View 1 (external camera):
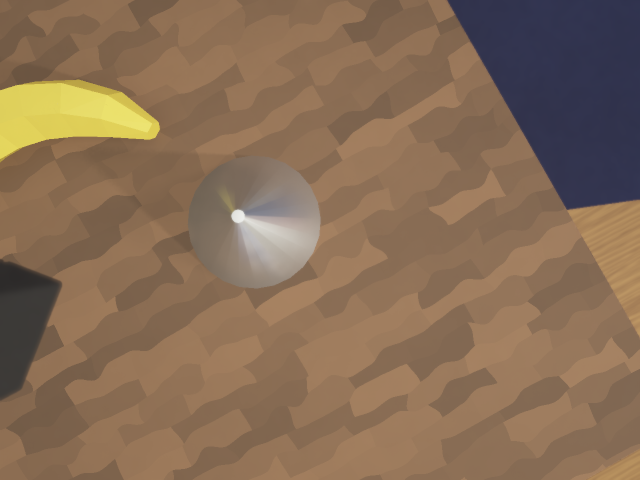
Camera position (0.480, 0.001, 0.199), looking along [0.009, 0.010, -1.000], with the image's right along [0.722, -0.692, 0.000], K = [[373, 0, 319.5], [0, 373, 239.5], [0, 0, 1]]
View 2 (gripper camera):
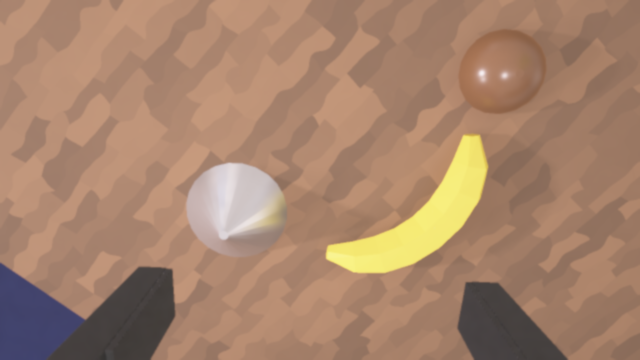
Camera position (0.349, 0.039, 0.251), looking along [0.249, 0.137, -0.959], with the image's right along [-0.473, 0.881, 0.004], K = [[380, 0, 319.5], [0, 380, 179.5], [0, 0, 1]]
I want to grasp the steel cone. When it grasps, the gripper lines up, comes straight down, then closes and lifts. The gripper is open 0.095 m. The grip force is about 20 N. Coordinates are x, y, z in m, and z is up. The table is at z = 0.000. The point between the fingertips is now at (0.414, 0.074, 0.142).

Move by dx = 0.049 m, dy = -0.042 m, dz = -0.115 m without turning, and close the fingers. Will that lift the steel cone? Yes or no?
No
